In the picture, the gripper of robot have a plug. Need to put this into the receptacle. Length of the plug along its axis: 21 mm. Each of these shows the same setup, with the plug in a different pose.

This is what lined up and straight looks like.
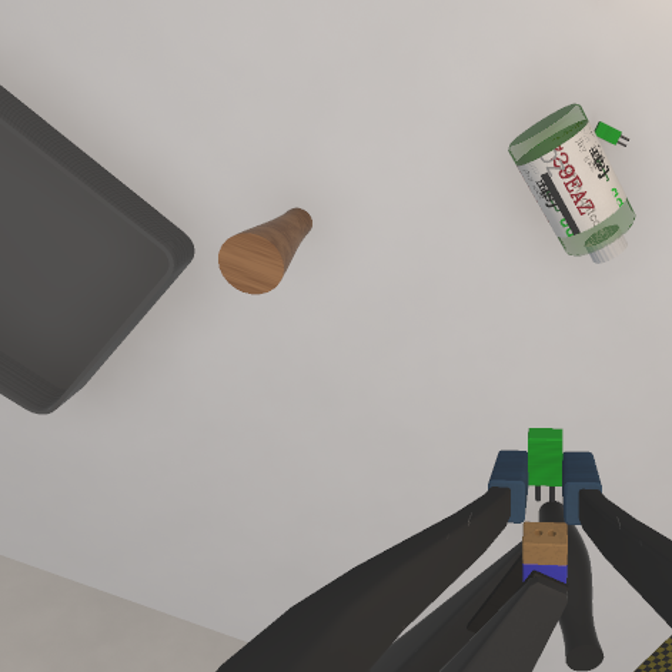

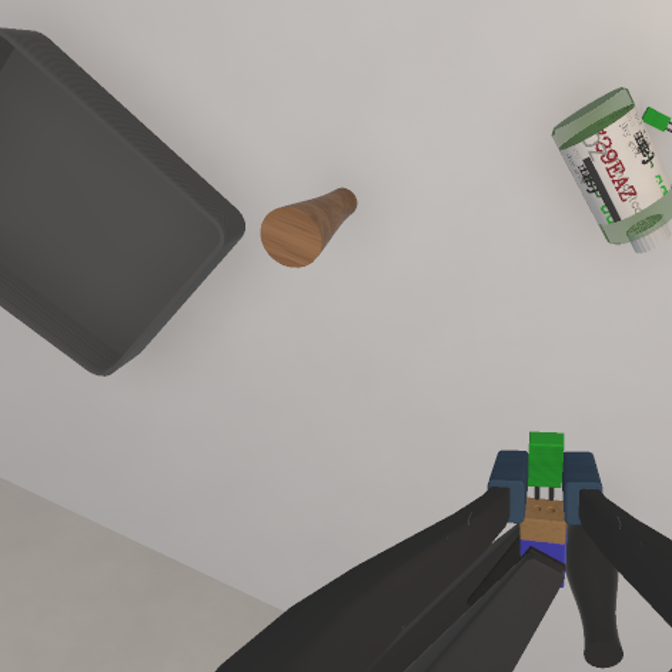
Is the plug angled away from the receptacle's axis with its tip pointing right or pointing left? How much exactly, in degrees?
1.6 degrees left

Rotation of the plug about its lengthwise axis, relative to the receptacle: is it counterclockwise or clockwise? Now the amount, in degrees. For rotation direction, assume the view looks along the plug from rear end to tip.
6.1 degrees counterclockwise

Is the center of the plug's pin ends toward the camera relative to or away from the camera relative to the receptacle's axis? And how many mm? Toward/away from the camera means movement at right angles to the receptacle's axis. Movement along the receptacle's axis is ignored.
0.1 mm away

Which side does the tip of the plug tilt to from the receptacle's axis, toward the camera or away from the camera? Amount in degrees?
6.0 degrees away

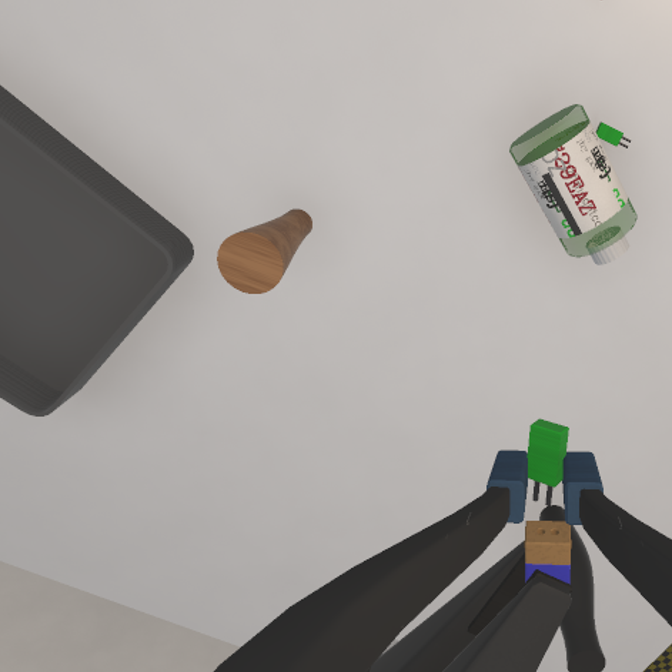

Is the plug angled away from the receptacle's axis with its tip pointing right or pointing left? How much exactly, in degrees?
5.2 degrees left

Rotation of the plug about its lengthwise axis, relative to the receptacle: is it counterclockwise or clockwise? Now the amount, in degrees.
26.2 degrees clockwise

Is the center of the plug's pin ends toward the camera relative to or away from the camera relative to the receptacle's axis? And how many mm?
0.3 mm away

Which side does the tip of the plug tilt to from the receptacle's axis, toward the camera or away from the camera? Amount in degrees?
11.6 degrees toward

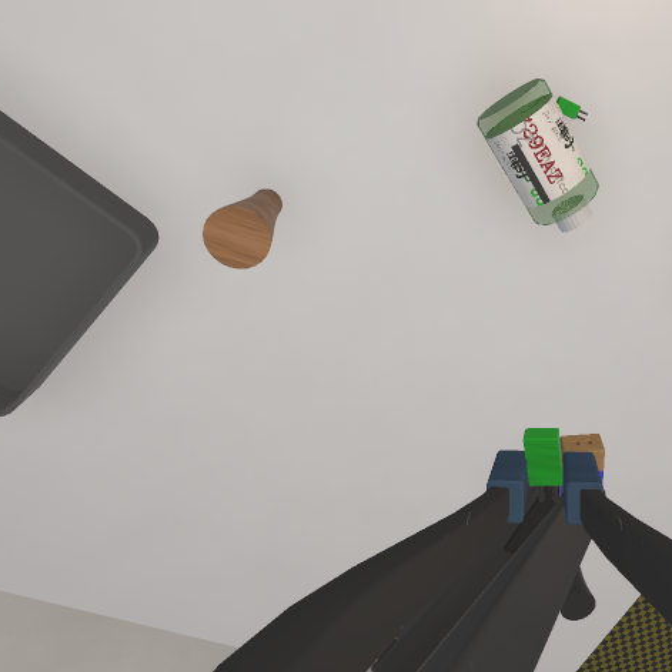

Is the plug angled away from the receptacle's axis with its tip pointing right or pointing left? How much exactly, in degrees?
5.7 degrees right

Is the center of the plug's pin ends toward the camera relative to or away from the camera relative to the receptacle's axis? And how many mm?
24.2 mm toward

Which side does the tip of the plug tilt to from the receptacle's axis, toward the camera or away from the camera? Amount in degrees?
0.3 degrees toward

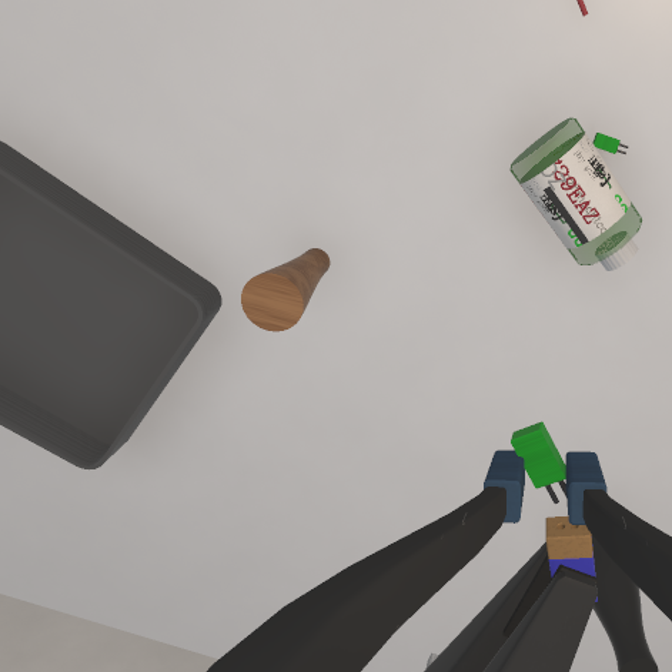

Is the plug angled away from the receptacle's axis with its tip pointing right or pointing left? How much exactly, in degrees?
18.6 degrees right

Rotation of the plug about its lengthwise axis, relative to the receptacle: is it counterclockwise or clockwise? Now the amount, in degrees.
3.0 degrees clockwise

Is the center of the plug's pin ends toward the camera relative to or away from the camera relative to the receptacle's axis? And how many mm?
2.9 mm toward

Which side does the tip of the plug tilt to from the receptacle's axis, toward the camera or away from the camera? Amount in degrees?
8.9 degrees toward

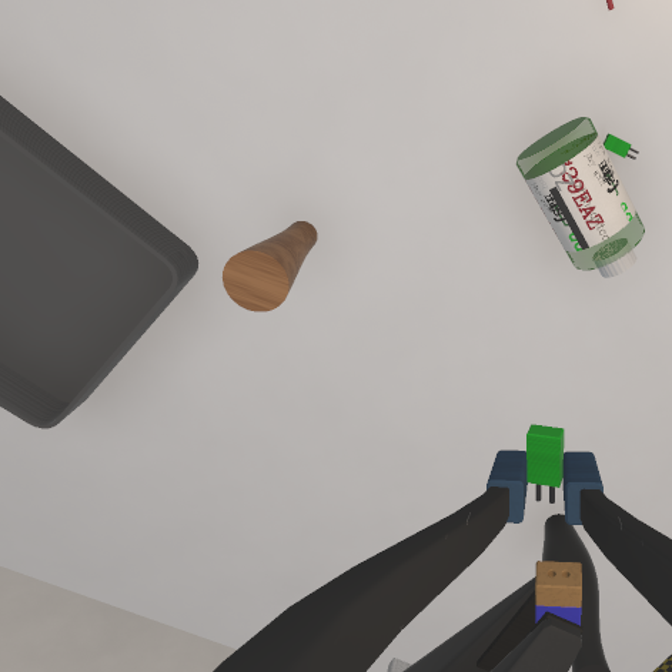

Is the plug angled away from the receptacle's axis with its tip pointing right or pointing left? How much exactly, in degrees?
0.1 degrees right

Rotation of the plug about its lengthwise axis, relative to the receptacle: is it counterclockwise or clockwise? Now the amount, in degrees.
11.8 degrees clockwise

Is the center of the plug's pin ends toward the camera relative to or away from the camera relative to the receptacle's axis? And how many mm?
7.6 mm away

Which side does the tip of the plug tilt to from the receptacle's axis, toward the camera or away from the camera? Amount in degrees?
3.6 degrees toward

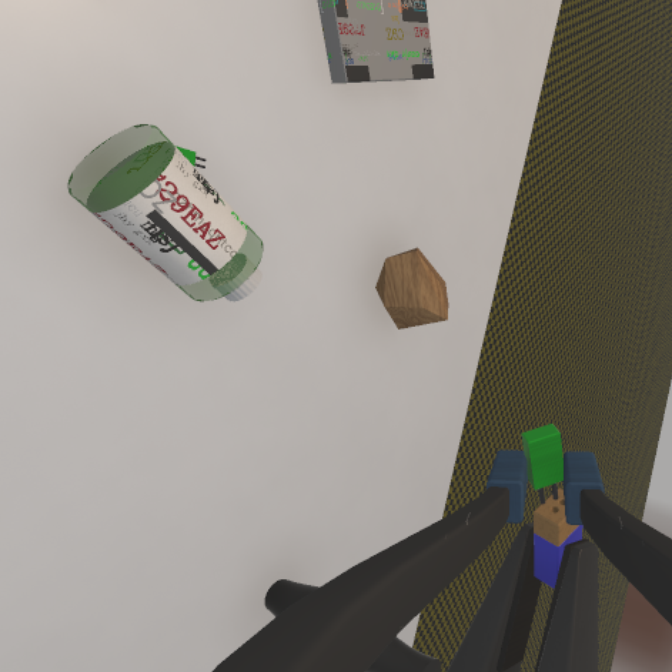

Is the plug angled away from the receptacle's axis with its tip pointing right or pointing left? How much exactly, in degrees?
5.7 degrees right

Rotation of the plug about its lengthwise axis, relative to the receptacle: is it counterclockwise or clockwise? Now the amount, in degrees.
30.5 degrees clockwise

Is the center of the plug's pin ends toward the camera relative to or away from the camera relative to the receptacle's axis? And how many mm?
2.7 mm toward

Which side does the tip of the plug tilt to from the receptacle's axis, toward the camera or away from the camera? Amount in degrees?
1.3 degrees toward
